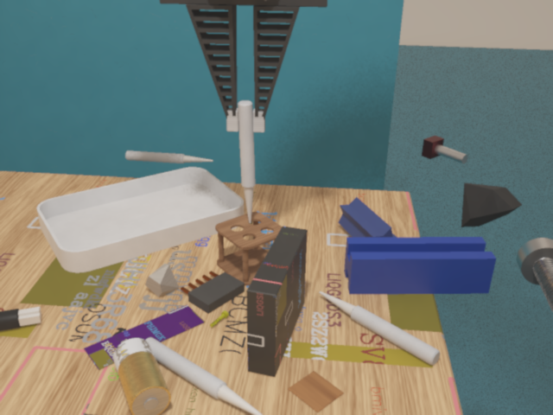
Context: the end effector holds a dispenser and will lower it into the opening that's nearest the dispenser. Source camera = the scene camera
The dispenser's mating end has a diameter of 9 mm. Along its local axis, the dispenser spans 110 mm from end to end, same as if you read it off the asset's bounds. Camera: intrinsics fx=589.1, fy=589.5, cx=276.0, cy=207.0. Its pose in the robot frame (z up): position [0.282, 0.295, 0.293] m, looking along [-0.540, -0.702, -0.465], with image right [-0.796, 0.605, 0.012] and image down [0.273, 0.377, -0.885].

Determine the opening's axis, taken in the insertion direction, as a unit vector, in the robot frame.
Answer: [0.00, 0.00, -1.00]
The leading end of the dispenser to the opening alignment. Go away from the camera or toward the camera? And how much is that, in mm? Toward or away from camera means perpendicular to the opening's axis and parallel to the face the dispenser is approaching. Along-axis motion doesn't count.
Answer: Away, 1.4 mm
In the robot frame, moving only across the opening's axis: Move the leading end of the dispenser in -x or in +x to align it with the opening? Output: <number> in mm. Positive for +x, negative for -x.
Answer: -4.2
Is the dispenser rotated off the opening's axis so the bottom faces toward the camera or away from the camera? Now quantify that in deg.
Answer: Toward, 0.4 degrees
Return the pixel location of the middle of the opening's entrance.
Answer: (254, 221)
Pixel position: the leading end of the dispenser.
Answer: (250, 222)
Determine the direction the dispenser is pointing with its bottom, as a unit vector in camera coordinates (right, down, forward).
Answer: [0.02, 0.89, 0.46]
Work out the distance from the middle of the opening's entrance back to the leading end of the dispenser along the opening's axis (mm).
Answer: 0.2 mm
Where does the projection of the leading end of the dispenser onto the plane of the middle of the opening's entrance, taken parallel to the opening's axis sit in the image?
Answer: (250, 222)
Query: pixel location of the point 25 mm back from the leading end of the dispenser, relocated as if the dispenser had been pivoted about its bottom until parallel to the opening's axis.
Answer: (249, 197)
